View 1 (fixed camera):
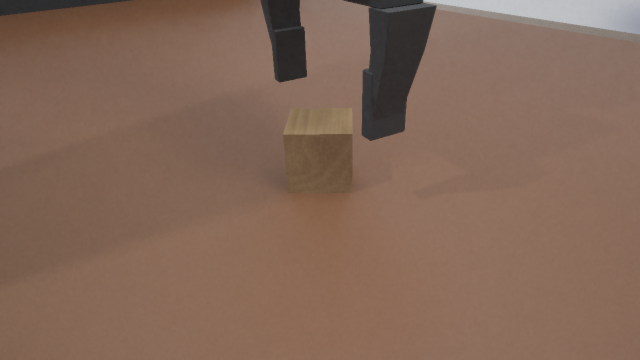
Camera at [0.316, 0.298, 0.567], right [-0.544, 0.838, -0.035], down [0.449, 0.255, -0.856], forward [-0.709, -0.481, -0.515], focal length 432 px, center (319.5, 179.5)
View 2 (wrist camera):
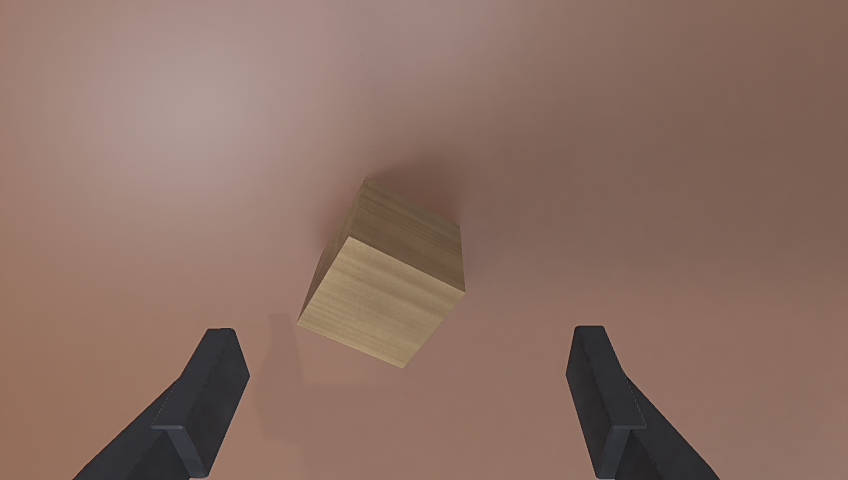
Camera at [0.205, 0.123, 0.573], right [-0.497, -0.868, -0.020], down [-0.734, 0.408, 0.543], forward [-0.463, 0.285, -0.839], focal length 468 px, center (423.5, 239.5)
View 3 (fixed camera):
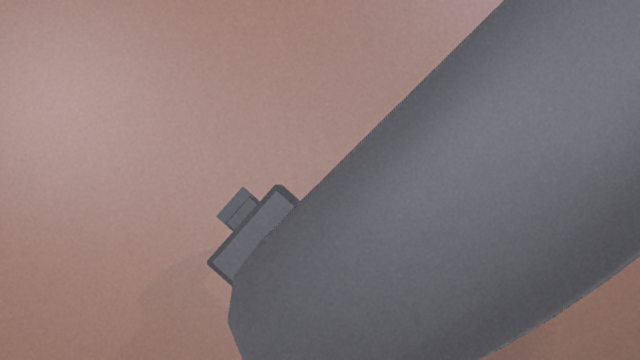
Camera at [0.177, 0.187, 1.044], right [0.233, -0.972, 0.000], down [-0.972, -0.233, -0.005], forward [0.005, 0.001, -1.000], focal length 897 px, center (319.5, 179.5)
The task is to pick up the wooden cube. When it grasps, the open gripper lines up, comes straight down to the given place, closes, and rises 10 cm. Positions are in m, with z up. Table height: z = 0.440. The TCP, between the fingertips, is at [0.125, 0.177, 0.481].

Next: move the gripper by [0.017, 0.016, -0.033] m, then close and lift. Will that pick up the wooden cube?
Yes.

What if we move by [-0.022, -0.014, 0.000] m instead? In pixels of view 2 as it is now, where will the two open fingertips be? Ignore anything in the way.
[331, 384] and [643, 383]

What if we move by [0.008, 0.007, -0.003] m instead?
[209, 335] and [530, 333]
